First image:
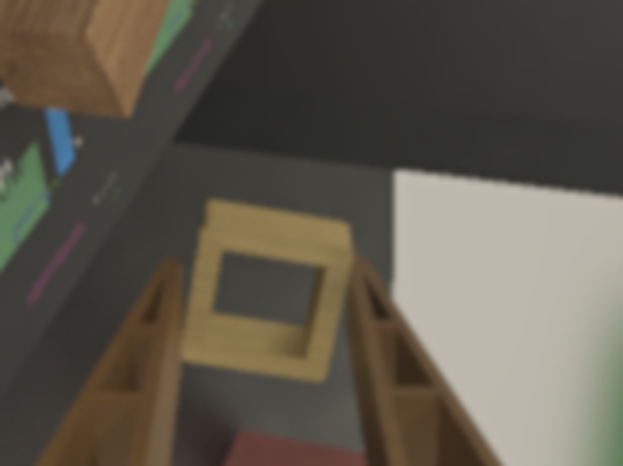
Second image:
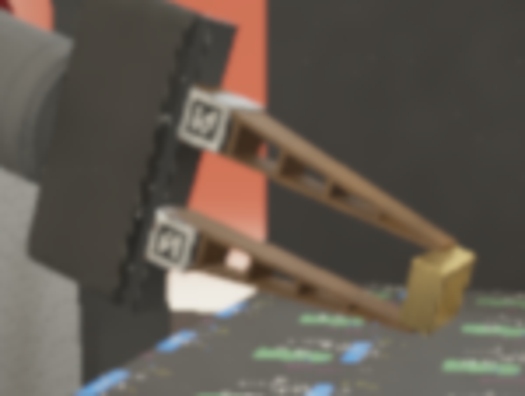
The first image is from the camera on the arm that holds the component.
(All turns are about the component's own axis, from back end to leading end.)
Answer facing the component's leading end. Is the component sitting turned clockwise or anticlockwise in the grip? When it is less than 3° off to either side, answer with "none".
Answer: anticlockwise
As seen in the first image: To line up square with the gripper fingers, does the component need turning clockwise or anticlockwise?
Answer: anticlockwise
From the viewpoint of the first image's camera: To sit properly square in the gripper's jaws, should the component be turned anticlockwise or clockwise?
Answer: anticlockwise
